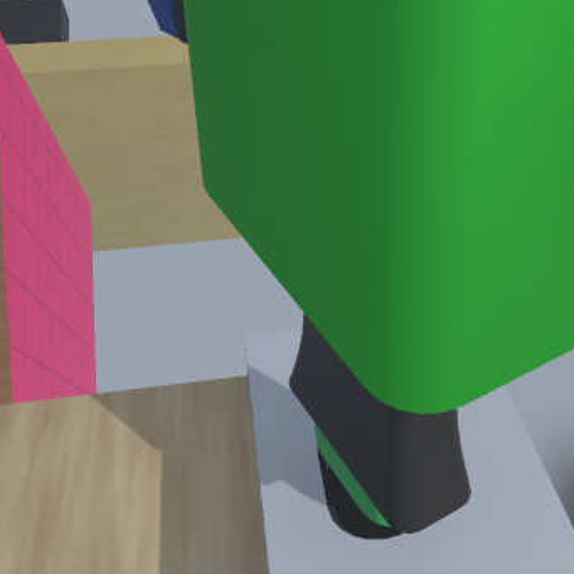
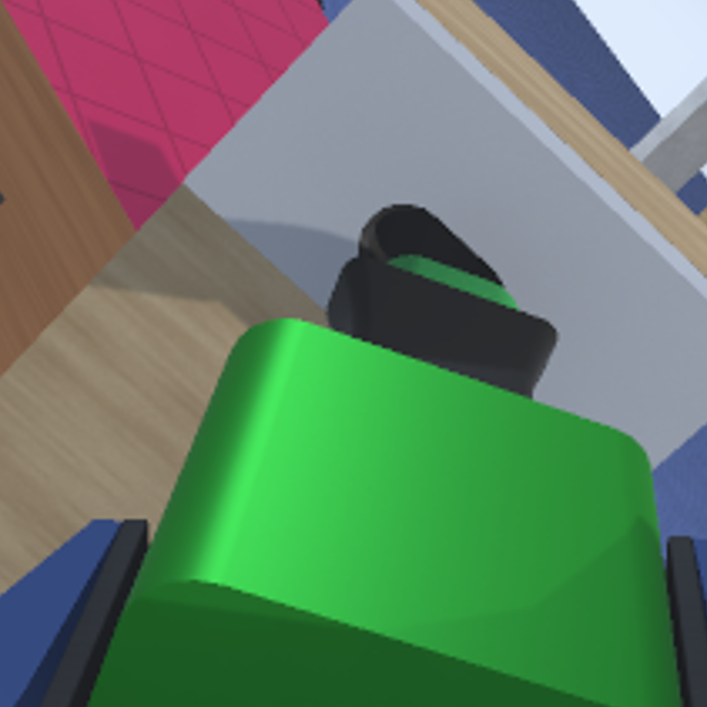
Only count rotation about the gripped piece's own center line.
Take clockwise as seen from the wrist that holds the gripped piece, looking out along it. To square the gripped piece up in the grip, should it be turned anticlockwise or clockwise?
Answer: Anticlockwise
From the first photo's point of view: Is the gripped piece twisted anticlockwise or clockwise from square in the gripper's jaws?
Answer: Clockwise
